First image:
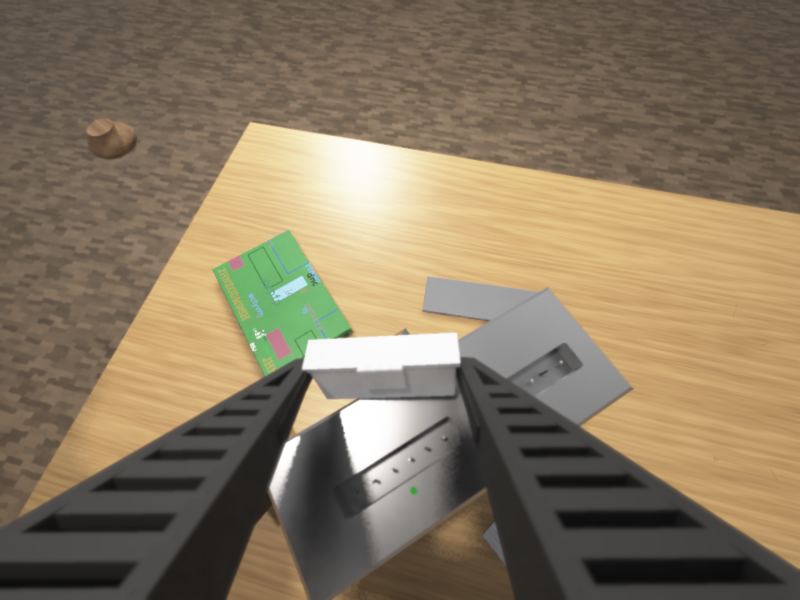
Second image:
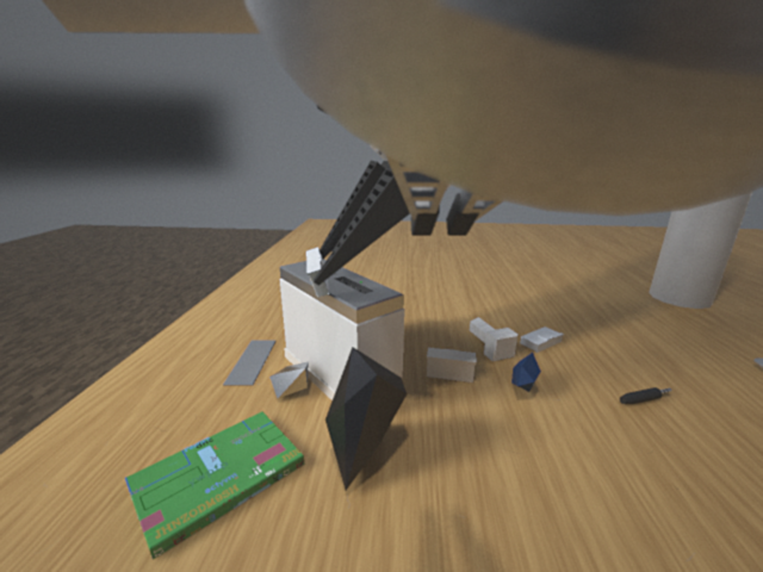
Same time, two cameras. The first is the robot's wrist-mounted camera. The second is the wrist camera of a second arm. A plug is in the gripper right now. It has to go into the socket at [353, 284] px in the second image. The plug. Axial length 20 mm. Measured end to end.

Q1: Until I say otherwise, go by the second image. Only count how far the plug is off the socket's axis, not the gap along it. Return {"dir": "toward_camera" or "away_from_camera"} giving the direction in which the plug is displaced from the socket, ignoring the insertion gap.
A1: {"dir": "toward_camera"}
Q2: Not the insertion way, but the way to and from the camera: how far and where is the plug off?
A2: 4.2 mm too close to the camera
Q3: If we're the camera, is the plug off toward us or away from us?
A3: toward us
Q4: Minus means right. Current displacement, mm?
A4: 22.2 mm
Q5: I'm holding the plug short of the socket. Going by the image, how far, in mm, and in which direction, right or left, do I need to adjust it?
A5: 22.2 mm, right
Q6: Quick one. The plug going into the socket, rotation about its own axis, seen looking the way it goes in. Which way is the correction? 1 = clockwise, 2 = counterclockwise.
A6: 2
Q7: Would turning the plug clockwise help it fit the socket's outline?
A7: No.
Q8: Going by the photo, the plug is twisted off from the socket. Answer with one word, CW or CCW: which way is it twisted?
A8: CW
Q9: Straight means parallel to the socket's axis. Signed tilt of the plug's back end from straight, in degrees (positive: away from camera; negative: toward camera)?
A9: -6°
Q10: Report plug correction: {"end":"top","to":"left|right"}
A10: {"end":"top","to":"right"}
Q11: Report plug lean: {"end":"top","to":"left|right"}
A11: {"end":"top","to":"left"}
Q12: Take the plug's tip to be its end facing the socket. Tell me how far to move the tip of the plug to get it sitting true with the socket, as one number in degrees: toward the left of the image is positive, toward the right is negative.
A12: 16°
